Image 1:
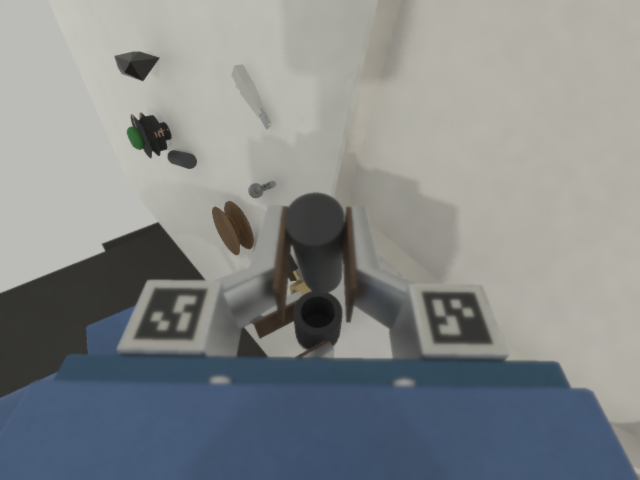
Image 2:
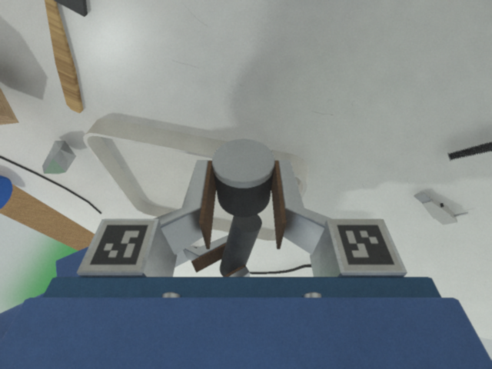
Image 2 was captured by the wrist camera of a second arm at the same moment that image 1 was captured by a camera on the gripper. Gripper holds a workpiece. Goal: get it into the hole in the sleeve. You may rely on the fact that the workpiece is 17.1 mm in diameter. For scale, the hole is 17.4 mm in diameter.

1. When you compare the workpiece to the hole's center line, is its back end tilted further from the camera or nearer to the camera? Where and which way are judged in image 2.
nearer
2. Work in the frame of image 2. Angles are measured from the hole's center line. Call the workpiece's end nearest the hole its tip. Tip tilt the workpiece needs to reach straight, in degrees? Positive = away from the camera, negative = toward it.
-11°
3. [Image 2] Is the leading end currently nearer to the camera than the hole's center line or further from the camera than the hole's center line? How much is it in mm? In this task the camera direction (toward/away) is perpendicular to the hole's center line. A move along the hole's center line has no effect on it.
further, 3.3 mm
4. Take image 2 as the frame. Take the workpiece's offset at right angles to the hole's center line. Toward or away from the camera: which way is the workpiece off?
Away from the camera
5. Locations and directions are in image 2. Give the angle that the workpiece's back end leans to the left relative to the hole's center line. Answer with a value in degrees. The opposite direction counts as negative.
13
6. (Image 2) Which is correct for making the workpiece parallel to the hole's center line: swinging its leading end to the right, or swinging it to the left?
left
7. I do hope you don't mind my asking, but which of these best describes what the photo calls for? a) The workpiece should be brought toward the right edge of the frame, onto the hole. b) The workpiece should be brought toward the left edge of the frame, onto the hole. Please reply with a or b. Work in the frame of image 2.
b
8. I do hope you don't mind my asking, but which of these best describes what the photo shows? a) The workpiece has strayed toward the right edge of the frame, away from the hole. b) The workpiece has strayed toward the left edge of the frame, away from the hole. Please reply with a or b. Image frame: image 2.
a
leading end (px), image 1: (322, 274)
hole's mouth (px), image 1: (317, 311)
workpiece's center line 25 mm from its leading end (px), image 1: (319, 253)
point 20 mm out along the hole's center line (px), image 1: (318, 290)
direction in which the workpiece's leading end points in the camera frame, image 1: [0.05, 0.41, 0.91]
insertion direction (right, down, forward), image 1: [-0.01, 0.65, 0.76]
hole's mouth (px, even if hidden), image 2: (243, 195)
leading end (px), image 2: (247, 220)
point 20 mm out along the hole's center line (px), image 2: (244, 217)
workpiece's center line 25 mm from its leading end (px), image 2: (239, 246)
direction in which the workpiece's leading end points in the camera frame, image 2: [0.22, -0.76, -0.61]
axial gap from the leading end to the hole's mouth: 28.1 mm
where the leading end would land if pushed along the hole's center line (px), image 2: (247, 189)
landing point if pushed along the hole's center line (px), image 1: (321, 305)
